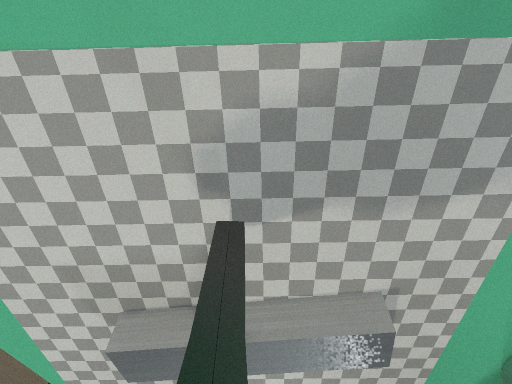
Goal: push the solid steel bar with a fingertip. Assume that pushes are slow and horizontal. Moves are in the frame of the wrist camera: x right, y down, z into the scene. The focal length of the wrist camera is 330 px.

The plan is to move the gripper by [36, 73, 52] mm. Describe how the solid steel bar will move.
It slides, and turns clockwise by about 30° (seen from above).

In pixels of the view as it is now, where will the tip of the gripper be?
[299, 348]

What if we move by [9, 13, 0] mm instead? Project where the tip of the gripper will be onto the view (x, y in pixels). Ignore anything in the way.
[253, 264]

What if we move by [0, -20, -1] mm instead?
[231, 186]

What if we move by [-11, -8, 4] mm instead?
[206, 213]

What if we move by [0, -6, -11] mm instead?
[229, 222]

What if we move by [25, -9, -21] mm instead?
[297, 214]

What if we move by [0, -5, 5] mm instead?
[232, 220]

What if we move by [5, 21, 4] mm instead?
[243, 280]
